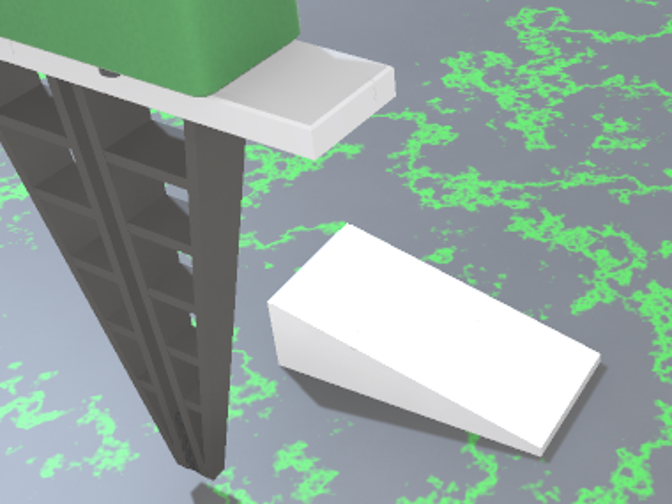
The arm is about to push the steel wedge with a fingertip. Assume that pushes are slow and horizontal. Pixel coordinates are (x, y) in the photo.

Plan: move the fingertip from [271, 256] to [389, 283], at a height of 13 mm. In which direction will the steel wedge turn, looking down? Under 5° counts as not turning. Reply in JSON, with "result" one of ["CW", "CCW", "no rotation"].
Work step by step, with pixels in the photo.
In the photo, it goes mostly right.
The center of mass is at [406, 332]. Projected to the push's height, it's at [404, 315].
The push's line passes above the center of mass.
Pushing right, above the center of mass, turns it clockwise.
Answer: {"result": "CW"}
